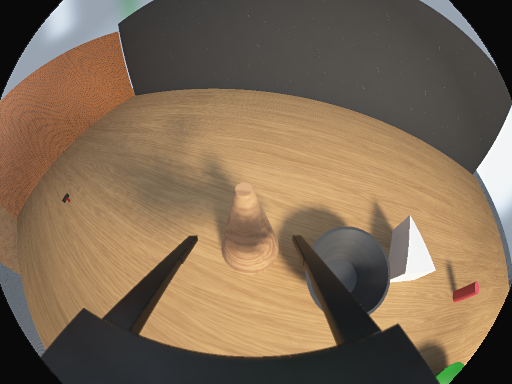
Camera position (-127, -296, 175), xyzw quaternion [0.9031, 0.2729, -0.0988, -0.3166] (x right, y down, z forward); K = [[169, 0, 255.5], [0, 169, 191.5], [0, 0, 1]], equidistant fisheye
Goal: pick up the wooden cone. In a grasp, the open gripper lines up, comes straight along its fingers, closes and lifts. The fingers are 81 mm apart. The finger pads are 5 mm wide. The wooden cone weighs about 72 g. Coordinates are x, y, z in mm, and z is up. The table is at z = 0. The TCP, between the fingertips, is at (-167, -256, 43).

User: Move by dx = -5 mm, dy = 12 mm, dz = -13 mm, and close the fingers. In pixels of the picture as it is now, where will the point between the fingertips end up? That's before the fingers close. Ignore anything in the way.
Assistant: (248, 231)

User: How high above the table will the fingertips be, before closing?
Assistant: 30 mm

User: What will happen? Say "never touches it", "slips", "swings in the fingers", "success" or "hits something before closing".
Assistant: success
